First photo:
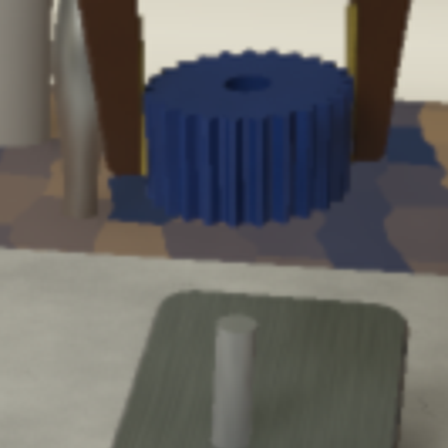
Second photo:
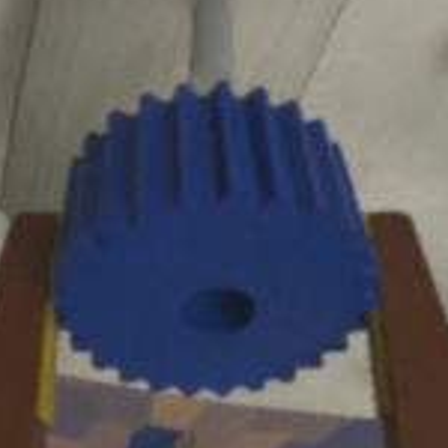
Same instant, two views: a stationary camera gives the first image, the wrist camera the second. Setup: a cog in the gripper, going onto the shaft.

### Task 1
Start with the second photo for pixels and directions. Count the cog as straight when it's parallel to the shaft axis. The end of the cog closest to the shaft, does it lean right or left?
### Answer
It leans left.
